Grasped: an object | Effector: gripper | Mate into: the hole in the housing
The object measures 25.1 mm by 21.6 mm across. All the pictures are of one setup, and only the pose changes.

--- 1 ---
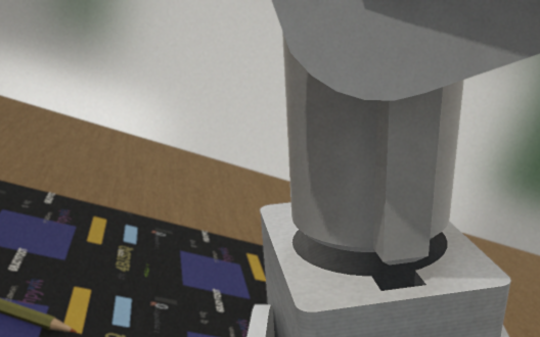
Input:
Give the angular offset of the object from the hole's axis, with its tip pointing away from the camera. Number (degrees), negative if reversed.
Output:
-0.2

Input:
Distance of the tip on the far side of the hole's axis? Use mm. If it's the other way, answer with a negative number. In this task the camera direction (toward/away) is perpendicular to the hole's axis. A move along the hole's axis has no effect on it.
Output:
0.0

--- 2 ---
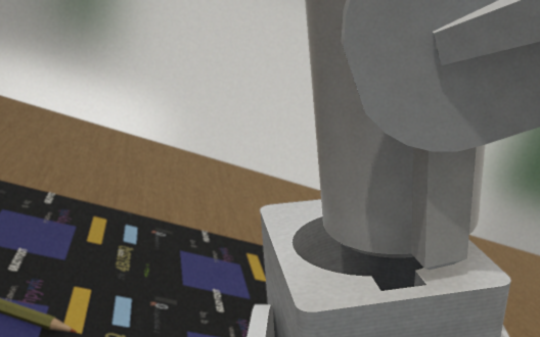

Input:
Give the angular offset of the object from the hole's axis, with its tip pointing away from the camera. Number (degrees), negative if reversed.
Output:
3.5

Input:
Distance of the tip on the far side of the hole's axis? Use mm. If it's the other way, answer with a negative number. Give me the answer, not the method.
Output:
1.8

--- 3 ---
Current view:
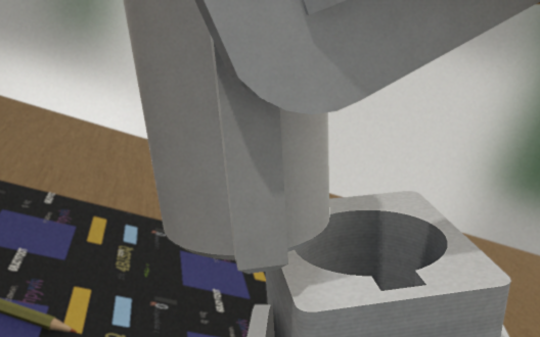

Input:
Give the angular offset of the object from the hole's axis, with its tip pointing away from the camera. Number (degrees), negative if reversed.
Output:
0.0

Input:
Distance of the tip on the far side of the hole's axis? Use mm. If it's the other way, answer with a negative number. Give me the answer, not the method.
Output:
-3.5

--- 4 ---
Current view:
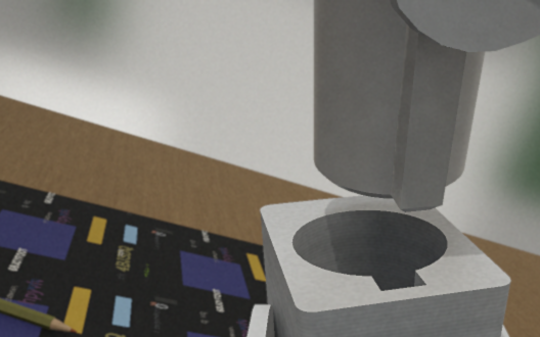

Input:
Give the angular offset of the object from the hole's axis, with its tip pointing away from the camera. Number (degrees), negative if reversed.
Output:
7.1

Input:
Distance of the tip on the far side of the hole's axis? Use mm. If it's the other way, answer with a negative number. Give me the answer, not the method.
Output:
7.8

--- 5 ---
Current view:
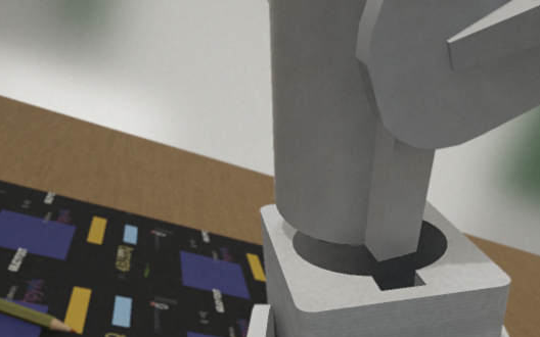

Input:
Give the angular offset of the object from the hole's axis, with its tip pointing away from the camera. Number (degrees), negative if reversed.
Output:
12.9

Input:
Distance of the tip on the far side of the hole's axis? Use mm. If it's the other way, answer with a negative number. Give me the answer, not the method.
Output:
5.0

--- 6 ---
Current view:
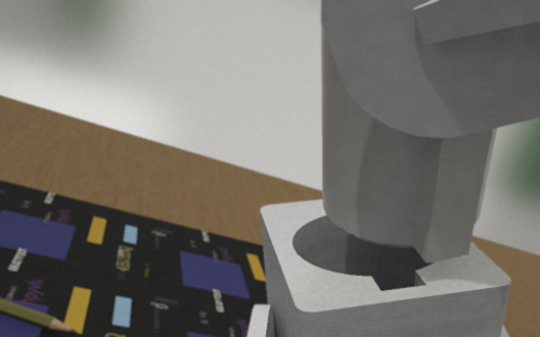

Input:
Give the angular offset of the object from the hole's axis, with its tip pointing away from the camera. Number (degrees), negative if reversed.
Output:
8.5

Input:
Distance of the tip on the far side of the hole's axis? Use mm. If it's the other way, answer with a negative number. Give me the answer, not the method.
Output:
1.3
